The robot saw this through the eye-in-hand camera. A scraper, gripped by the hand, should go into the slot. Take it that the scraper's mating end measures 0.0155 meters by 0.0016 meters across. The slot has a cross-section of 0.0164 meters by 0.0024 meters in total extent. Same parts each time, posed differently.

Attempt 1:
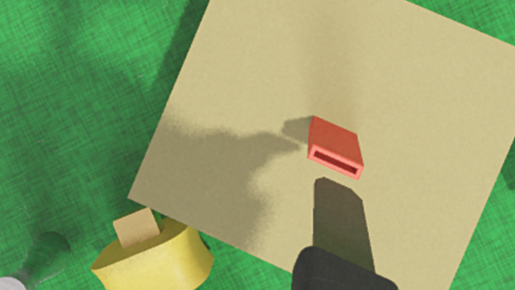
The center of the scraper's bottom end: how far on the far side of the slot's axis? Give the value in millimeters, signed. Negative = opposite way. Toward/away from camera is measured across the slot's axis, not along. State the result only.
0

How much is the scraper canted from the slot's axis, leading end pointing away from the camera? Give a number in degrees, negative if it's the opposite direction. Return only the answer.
0
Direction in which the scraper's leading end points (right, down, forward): [0.08, 0.01, 1.00]
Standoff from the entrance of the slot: 24 mm

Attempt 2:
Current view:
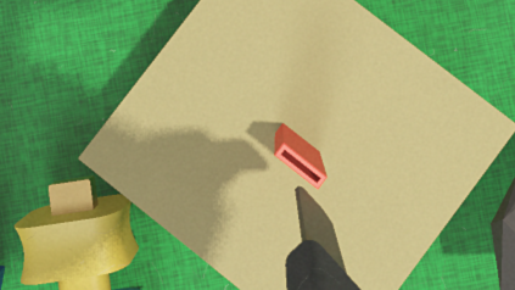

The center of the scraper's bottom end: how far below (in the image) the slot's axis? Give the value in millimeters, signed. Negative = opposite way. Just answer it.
5

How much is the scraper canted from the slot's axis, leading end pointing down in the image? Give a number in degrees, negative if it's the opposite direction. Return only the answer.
-1
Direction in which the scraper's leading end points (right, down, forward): [0.01, 0.06, 1.00]

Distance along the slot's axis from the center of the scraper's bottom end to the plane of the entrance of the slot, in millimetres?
Hard to tell from nearly end-on: about 20 to 47 mm. A look from the side would settle it.

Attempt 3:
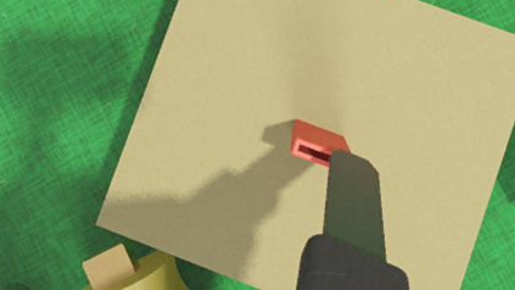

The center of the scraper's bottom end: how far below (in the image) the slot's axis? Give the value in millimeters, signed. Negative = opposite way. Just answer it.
-1

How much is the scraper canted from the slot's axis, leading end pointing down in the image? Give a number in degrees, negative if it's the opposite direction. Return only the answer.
-10
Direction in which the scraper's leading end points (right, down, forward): [0.13, -0.08, 0.99]

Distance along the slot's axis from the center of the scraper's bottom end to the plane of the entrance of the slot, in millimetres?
Hard to tell from nearly end-on: about 0 to 22 mm. A look from the side would settle it.
